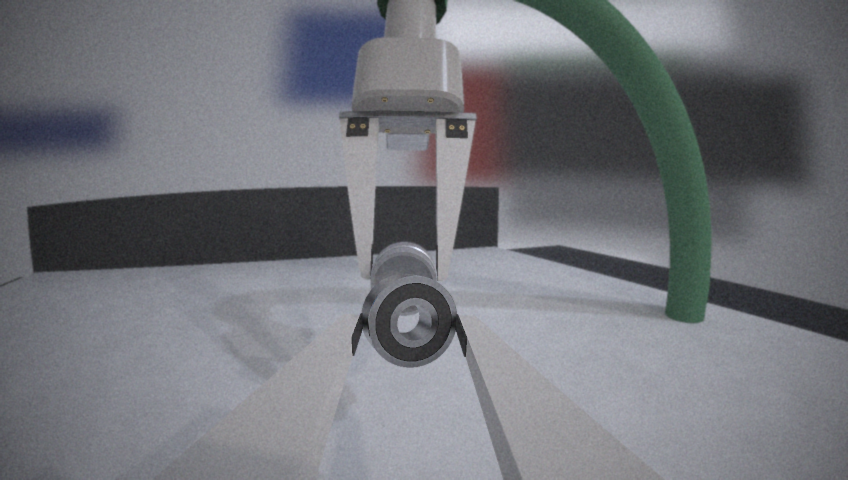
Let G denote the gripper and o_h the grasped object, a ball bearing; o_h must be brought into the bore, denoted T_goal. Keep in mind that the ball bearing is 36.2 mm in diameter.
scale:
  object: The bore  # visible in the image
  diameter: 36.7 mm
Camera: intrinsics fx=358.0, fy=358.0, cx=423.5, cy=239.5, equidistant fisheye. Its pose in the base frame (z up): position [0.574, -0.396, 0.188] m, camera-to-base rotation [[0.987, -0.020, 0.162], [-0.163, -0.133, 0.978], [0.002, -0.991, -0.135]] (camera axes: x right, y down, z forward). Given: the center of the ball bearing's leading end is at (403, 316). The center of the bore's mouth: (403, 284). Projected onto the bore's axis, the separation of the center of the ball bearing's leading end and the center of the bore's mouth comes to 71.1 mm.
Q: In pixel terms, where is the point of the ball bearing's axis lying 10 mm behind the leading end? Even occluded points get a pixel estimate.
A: (411, 321)
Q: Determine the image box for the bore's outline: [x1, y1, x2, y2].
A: [373, 255, 433, 312]
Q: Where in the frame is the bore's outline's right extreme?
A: (433, 284)
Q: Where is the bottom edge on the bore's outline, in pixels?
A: (403, 312)
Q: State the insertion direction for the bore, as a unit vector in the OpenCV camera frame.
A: [-0.04, -0.15, 0.99]
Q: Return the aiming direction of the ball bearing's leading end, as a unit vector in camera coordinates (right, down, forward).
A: [-0.35, 0.03, 0.94]
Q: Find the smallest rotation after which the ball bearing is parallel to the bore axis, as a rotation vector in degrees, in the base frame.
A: [10, -1, -18]
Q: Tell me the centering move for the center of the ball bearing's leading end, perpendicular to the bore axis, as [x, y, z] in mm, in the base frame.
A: [-1.4, 0.3, -5.9]
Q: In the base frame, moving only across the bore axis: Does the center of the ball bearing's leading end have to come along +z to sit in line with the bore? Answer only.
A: no
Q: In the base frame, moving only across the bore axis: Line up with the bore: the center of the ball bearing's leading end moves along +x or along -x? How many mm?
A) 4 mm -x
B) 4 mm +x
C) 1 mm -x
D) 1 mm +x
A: C
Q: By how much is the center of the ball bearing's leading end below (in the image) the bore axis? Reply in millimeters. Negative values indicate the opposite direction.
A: -6
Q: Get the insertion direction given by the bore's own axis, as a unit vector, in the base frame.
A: [0.13, 0.99, 0.01]
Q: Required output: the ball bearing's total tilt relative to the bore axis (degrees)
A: 20.9°
